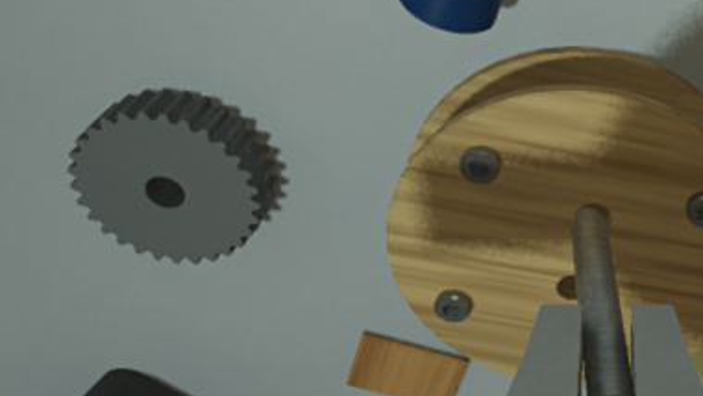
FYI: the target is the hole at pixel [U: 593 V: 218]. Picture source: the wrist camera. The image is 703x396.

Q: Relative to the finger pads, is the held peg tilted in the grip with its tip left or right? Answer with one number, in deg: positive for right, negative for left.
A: -6
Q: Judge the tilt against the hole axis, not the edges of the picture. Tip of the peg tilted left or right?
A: Left
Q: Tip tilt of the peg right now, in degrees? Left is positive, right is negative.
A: +6°
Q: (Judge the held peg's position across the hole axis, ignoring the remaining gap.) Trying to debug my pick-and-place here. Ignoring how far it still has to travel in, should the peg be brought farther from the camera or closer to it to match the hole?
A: Farther
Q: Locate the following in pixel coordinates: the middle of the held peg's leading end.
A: (587, 216)
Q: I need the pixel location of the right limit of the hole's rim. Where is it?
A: (610, 219)
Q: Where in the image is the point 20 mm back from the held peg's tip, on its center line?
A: (599, 312)
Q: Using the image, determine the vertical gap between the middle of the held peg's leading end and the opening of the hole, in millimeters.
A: 8.5
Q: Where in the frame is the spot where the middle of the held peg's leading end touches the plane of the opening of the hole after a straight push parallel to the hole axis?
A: (588, 183)
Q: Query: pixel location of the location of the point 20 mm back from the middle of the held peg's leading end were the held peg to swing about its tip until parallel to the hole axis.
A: (584, 312)
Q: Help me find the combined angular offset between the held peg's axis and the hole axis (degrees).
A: 6
